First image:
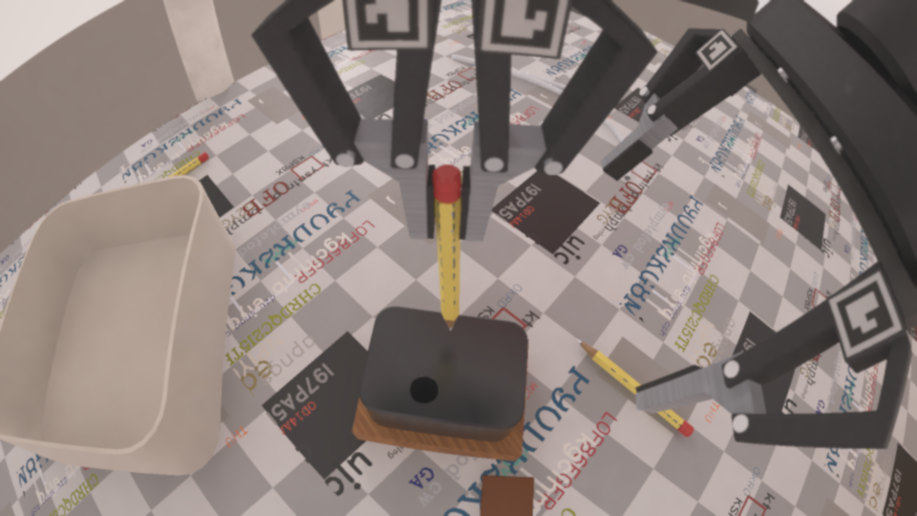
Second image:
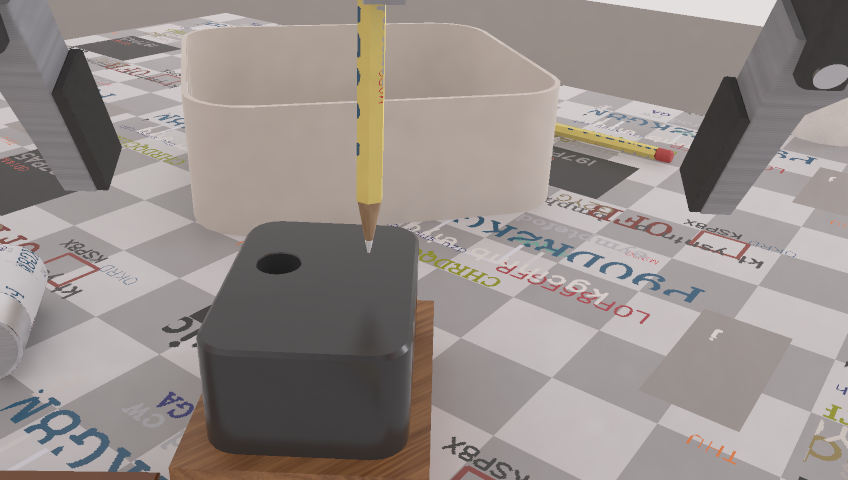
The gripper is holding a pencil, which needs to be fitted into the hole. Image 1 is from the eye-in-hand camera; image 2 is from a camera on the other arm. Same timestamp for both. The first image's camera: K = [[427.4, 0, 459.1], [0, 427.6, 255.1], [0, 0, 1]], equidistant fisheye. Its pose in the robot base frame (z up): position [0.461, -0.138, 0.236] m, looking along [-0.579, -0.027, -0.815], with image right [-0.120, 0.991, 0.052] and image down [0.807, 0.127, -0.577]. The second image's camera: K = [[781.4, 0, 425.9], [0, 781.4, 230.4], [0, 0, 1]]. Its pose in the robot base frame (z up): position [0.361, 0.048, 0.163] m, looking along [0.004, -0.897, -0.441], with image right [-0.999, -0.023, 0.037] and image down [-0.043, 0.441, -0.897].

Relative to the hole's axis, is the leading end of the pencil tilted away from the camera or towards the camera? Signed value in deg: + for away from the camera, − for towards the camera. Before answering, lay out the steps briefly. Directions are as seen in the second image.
If it were straight, the pencil would be seen about 62° from end-on
It's seen about 65° from end-on
Its tail end leans 65 - 62 = 3° away from the camera, so its leading end points towards the camera
=> -3
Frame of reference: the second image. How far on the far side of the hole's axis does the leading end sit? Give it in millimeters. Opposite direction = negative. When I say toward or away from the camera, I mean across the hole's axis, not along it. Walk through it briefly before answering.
The second image: leading end at [368, 252], hole at [278, 262]
The first image: leading end at [450, 329], hole at [424, 389]
Let g be the gap along the axis, d the offset away from the second image's camera, and s the offset to the right in the second image
s ≈ 25.4 mm
In the second image it looks 1.5 mm out along the axis: 0.88 g + 0.48 d - 0.03 s = 1.5
In the first image it looks 14.0 mm across the axis (right is positive): -1.0 d + 0.08 s = 14.0
Solving: g = 9.1 mm, d = -12.0 mm
=> -12.0
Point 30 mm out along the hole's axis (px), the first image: [422, 366]
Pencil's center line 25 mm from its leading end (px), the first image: [450, 302]
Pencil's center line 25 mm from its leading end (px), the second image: [369, 166]
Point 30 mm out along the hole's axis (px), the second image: [273, 167]
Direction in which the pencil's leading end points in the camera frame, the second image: [-0.04, 0.92, 0.40]
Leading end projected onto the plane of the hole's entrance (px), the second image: [368, 280]
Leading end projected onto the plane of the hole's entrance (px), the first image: [450, 337]
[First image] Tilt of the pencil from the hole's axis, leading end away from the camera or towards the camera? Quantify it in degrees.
Towards, 1 degree
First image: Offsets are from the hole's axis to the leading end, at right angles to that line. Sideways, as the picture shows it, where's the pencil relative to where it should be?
Too far right
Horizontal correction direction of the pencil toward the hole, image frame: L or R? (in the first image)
L
